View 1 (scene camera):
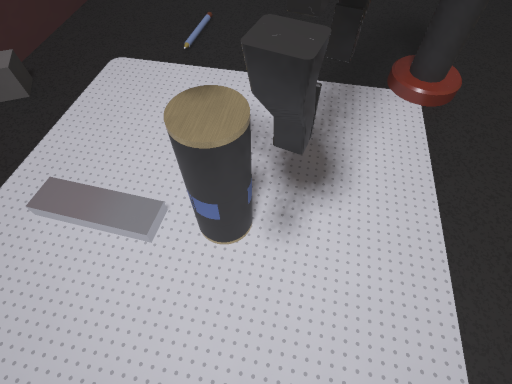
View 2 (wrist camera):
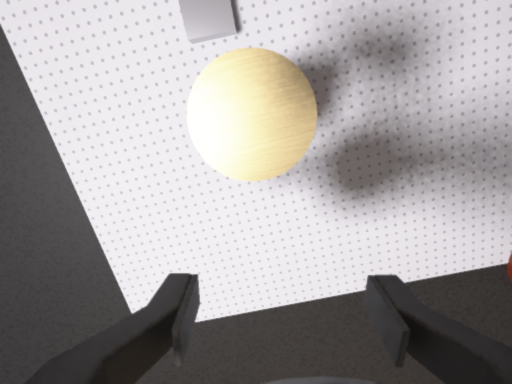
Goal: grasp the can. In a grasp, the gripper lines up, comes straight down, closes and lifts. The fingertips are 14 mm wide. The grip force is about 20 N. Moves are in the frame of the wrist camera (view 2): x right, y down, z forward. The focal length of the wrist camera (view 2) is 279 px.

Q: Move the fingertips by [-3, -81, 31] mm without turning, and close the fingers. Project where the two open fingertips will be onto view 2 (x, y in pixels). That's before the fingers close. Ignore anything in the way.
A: [207, 106] and [335, 107]

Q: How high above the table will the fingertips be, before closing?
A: 105 mm

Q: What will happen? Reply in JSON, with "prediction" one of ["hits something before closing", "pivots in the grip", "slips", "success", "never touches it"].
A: {"prediction": "hits something before closing"}
